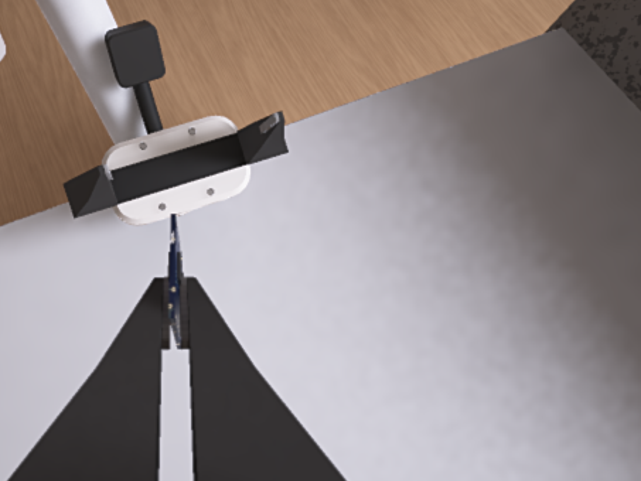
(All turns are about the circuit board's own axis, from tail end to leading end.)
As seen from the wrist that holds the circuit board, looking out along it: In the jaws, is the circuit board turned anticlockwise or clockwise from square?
anticlockwise

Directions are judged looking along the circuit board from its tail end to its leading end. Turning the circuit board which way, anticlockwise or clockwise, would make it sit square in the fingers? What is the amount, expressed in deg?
clockwise, 4 degrees
